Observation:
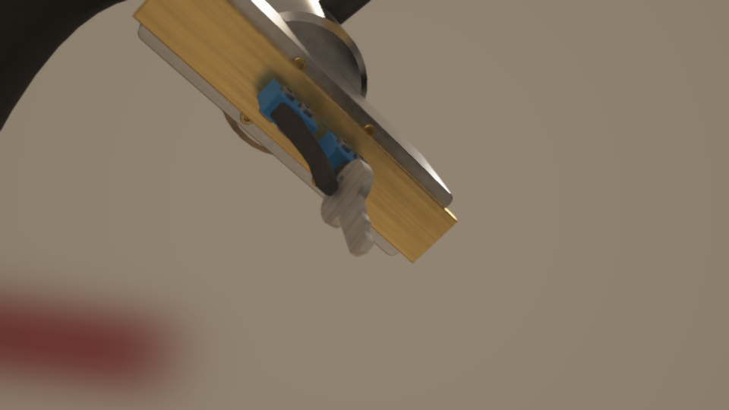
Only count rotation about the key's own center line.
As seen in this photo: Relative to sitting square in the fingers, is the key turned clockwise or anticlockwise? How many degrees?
9 deg anticlockwise
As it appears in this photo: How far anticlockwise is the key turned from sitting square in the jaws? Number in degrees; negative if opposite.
9
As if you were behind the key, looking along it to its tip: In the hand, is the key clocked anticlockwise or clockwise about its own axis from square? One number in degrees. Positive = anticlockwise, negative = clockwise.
-9
